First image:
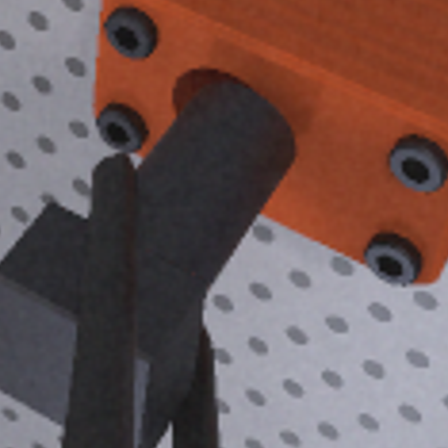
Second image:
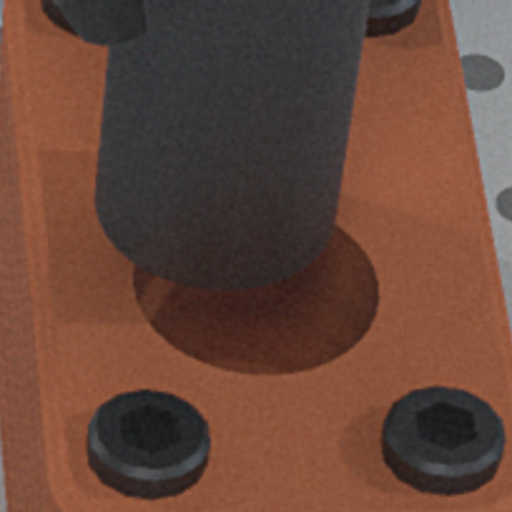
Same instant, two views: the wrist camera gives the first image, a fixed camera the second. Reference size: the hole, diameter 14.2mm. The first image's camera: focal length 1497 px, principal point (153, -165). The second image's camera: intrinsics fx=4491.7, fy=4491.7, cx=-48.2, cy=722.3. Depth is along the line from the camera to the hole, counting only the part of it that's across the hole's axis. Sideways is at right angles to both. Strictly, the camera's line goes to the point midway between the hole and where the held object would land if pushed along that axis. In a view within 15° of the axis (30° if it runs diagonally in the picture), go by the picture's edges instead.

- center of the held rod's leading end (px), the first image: (242, 130)
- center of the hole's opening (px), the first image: (223, 116)
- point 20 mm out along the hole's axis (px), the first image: (141, 227)
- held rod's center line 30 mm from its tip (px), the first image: (111, 312)
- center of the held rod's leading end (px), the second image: (215, 203)
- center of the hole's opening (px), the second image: (256, 285)
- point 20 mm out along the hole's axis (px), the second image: (292, 24)
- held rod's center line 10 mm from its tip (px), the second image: (231, 74)
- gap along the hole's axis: 3 mm
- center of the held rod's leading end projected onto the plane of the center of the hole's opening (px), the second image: (210, 240)
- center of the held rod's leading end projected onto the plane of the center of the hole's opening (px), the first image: (253, 115)

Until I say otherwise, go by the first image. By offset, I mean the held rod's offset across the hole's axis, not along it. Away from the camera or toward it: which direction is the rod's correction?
Away from the camera.
